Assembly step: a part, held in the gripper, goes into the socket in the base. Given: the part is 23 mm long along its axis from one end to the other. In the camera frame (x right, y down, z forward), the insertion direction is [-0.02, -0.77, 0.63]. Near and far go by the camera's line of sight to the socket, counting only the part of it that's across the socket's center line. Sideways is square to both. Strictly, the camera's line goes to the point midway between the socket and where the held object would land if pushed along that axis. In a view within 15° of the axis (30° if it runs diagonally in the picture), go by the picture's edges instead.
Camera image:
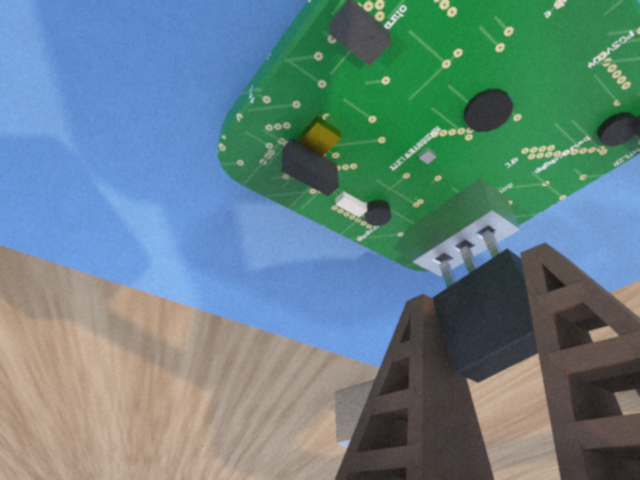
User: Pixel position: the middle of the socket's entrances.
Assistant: (464, 246)
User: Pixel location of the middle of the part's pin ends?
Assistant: (465, 249)
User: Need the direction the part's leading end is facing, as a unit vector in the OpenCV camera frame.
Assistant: [-0.06, -0.70, 0.71]
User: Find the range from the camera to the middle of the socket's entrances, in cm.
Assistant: 8.8 cm
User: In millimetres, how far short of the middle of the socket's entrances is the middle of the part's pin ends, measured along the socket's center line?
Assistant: 0.8 mm
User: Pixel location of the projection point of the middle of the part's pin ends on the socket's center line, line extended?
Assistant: (464, 249)
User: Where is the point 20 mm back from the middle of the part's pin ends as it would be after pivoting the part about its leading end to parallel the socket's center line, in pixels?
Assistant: (493, 347)
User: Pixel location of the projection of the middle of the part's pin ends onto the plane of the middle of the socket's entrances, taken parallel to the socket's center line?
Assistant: (464, 246)
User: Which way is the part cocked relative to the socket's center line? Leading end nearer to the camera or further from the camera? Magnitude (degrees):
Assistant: further, 5.0°
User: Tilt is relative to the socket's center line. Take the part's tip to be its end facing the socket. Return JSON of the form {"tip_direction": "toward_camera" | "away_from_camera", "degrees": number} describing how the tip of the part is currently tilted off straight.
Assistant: {"tip_direction": "away_from_camera", "degrees": 5.0}
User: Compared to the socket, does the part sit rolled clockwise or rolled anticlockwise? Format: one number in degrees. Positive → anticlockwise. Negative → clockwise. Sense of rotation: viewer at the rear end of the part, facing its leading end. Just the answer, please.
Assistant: -1.7
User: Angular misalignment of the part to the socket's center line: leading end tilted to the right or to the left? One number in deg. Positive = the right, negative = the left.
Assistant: -4.3
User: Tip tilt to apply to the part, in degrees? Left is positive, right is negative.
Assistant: -4.3°
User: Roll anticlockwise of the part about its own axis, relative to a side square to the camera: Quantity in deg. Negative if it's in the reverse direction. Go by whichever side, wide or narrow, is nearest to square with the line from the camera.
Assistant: +23.1
